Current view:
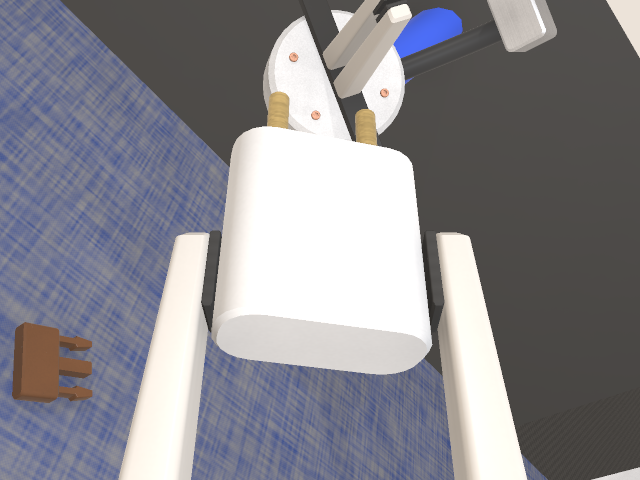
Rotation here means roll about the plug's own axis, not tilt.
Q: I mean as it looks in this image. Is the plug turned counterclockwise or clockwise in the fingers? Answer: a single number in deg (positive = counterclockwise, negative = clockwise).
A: -15
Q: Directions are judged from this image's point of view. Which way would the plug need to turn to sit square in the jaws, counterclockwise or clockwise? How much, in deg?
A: Counterclockwise, 15°
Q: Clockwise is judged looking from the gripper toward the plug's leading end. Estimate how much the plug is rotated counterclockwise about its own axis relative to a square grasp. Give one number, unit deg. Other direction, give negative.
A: -15
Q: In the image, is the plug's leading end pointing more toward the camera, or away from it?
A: Away
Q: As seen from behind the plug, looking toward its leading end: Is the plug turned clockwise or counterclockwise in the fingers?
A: Clockwise
